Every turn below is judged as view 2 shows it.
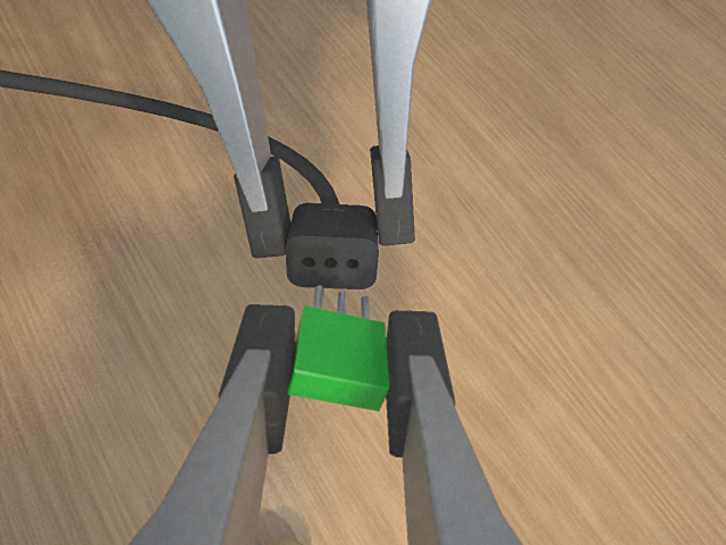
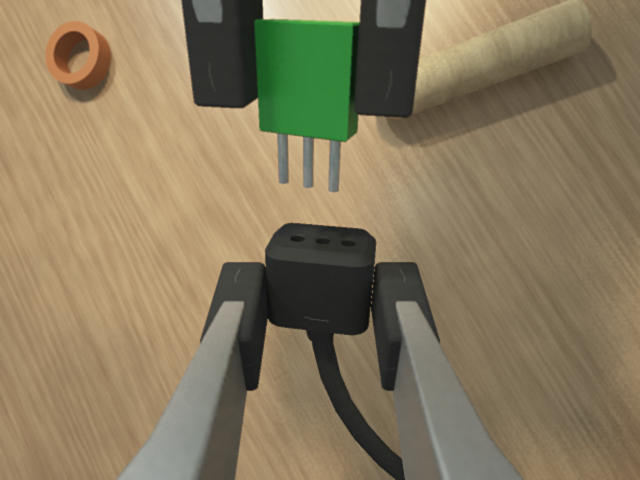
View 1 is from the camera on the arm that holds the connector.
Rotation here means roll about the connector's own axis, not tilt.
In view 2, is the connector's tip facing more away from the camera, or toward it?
away
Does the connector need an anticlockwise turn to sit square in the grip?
yes
